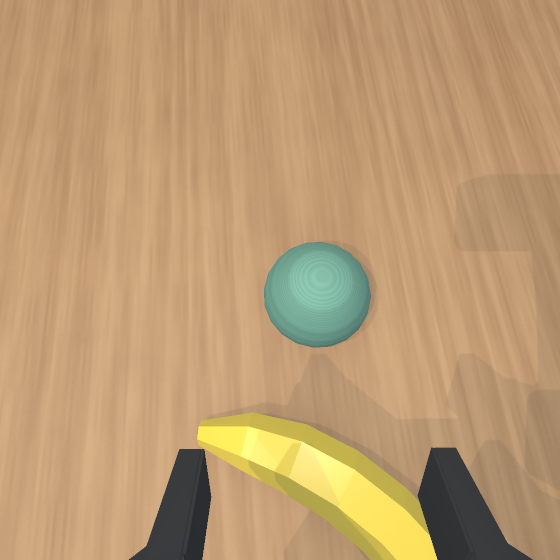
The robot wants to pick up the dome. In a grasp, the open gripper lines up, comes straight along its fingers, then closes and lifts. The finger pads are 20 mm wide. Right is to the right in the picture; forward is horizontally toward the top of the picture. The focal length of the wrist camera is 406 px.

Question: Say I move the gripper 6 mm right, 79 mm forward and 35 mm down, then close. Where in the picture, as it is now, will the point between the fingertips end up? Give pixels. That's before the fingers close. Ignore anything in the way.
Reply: (316, 252)

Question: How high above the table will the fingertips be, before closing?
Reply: 28 mm

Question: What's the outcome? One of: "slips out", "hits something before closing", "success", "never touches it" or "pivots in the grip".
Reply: slips out

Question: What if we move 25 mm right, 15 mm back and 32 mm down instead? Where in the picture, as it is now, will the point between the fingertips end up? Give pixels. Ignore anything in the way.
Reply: (385, 511)

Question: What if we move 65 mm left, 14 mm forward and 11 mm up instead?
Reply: (59, 416)

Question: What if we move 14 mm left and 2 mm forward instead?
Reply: (264, 463)

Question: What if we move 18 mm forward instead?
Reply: (314, 402)

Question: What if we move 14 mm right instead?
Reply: (367, 473)
